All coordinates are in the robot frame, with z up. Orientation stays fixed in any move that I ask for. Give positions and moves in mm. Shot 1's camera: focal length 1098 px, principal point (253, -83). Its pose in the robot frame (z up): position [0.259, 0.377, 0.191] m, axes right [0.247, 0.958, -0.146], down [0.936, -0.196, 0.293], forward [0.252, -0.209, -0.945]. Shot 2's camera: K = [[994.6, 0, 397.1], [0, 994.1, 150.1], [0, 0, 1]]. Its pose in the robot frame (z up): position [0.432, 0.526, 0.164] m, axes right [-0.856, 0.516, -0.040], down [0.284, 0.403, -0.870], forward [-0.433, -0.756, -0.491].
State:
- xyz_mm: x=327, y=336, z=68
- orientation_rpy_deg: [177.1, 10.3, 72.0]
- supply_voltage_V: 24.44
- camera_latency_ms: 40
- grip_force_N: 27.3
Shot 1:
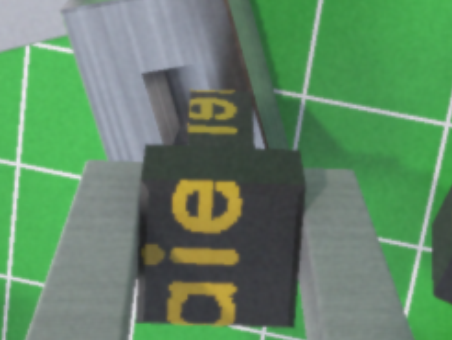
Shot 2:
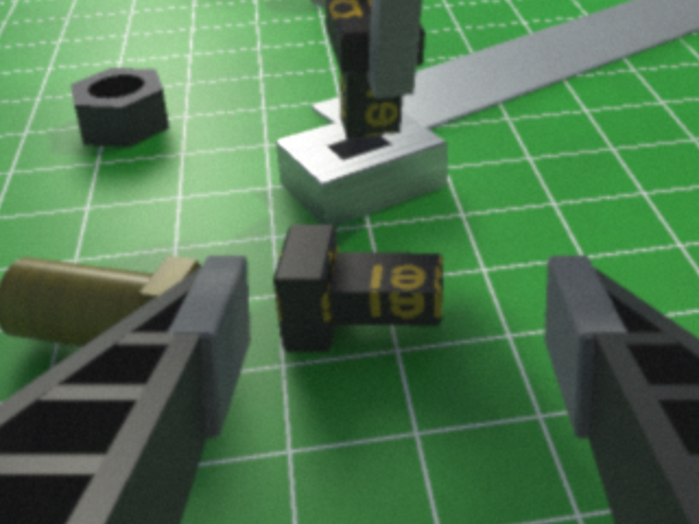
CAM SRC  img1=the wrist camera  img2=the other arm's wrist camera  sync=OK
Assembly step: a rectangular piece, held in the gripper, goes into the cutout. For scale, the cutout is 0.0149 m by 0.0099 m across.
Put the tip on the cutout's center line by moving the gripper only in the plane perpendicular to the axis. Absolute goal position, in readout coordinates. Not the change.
x=327, y=329, z=68
